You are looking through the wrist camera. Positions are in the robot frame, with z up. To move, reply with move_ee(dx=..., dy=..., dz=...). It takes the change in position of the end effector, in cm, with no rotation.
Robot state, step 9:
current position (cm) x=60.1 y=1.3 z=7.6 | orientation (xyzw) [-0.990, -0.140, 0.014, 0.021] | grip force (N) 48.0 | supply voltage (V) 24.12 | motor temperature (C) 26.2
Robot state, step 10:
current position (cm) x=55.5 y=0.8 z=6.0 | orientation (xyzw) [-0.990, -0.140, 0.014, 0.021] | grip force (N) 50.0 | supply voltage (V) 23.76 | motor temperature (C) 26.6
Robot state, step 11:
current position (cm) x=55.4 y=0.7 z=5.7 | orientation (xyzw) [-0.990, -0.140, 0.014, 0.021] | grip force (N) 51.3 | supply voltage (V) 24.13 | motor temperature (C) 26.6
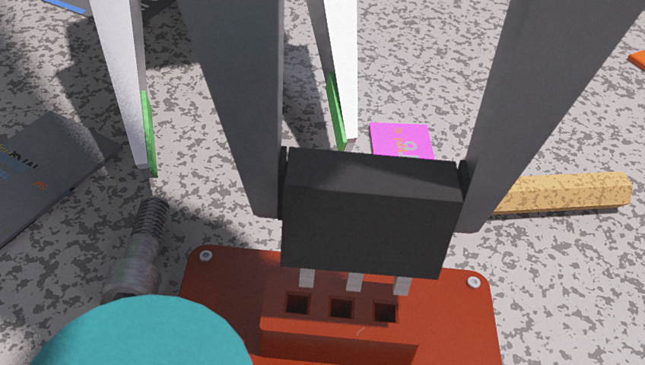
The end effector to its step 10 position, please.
move_ee(dx=0.1, dy=0.1, dz=0.3)
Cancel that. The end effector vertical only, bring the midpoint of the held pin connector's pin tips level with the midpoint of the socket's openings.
move_ee(dx=0.0, dy=0.0, dz=-1.2)
